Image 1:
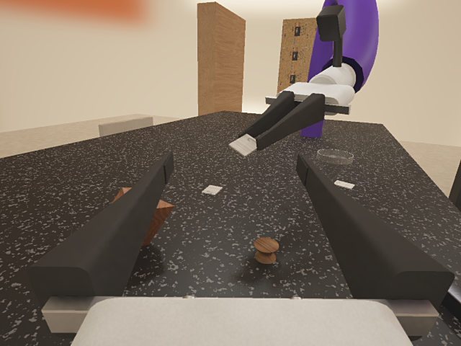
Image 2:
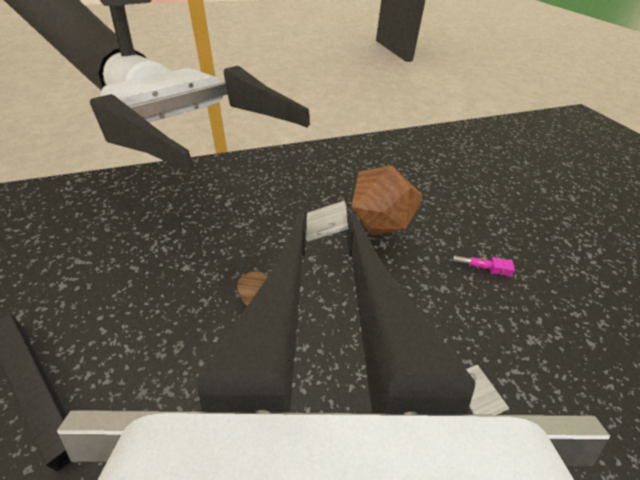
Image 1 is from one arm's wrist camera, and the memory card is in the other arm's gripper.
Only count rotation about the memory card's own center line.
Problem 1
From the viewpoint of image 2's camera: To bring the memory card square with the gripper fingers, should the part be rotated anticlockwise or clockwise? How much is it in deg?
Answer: clockwise, 21 deg
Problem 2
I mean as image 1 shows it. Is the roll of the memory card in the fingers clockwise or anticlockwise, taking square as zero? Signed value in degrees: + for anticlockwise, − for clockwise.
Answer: -21
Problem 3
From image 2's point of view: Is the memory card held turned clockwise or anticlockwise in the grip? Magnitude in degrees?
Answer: anticlockwise, 21 deg
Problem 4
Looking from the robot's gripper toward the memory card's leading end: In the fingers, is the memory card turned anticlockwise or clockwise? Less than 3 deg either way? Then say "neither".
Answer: anticlockwise
